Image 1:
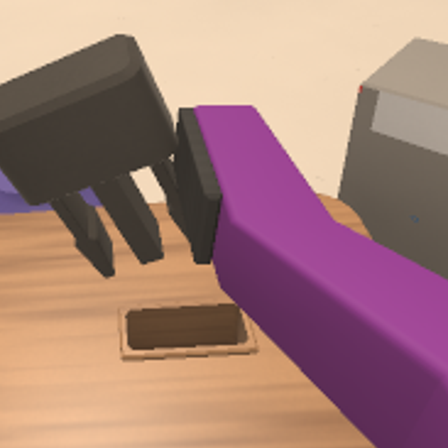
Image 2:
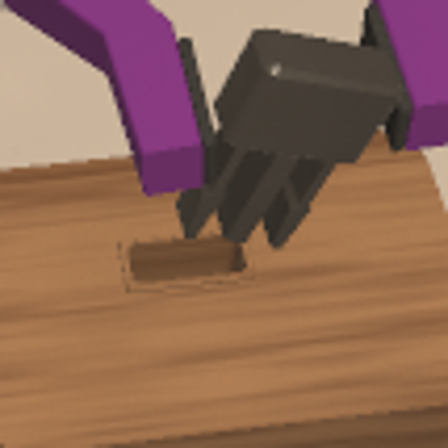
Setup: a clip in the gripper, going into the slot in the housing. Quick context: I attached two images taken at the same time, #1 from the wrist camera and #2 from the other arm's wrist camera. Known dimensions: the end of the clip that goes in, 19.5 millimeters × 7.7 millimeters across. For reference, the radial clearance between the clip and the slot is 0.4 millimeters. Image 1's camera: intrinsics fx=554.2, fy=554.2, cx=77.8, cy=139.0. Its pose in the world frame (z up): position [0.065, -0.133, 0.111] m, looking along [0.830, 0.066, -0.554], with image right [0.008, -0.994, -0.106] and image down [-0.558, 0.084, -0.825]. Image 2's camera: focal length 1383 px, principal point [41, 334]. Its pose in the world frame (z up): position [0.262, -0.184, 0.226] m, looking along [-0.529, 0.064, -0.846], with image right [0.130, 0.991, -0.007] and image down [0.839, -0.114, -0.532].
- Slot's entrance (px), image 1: [184, 326]
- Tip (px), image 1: [151, 244]
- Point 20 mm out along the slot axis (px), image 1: [184, 242]
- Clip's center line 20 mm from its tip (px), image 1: [101, 164]
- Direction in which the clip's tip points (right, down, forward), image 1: [0.43, 0.69, 0.58]
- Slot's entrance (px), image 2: [186, 258]
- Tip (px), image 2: [228, 226]
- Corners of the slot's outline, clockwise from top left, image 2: [125, 244], [238, 232], [248, 271], [133, 284]
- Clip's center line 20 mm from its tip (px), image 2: [282, 138]
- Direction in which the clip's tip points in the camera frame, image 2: [-0.31, 0.62, 0.72]
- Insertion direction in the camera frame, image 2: [0.01, 0.53, 0.85]
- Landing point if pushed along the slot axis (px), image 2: [219, 278]
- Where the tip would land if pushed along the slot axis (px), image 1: [154, 304]
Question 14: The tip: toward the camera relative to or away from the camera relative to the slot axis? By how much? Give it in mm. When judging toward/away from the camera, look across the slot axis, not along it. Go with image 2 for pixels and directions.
Toward, 3.3 mm
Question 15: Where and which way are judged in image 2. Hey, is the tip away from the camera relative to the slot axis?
No
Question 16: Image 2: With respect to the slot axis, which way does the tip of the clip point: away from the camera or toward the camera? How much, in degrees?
Toward, 12.0°
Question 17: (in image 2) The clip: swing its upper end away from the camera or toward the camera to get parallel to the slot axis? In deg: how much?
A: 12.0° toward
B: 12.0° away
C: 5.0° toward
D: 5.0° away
A
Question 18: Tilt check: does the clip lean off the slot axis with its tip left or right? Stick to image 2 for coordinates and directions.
Left
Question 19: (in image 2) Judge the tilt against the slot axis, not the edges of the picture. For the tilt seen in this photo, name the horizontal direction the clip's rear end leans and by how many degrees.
Right, 16.7°
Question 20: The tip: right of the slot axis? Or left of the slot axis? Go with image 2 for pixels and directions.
Right
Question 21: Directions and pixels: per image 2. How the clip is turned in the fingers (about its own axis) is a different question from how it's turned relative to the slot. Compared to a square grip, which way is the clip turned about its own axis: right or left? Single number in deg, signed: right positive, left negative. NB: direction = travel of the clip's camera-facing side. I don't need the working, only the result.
1.8
